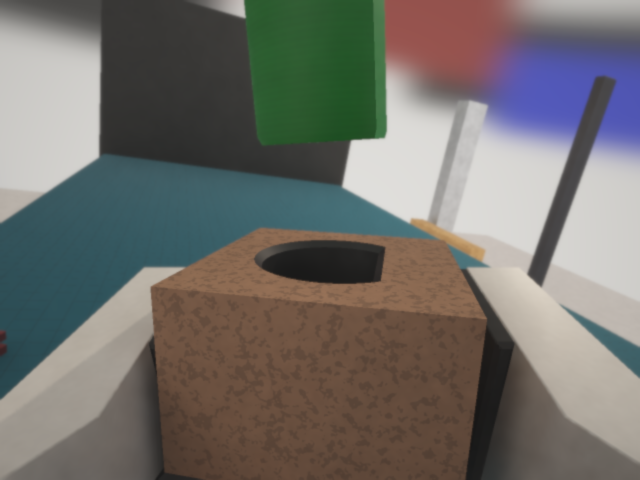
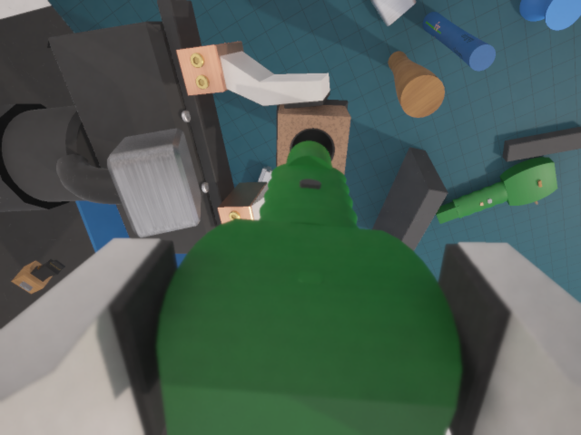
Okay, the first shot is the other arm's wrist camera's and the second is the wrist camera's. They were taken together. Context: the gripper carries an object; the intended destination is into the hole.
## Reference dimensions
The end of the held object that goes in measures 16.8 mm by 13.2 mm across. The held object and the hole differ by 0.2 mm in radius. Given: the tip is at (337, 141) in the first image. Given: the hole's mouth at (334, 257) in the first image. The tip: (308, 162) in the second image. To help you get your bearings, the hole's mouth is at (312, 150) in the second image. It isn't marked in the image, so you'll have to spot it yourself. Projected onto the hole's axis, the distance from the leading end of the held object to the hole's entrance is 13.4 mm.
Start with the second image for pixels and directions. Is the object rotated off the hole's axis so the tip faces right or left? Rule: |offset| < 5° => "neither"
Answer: neither

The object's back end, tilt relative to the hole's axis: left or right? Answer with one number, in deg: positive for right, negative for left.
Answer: -1

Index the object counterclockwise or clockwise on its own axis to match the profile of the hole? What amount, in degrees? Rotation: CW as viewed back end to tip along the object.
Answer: Counterclockwise, 2°

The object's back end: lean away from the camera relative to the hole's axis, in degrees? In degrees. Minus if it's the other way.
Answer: -5
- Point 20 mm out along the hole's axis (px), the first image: (341, 78)
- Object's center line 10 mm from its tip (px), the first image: (332, 38)
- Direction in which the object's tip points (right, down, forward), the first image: [0.06, 0.97, 0.25]
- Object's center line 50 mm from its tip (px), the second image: (308, 216)
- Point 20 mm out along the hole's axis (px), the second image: (314, 168)
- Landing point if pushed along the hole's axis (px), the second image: (307, 150)
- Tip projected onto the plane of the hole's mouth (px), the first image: (333, 261)

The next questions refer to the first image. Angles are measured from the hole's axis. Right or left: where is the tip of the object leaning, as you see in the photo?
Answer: right

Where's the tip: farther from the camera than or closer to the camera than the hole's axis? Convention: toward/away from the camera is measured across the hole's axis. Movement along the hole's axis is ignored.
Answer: Closer
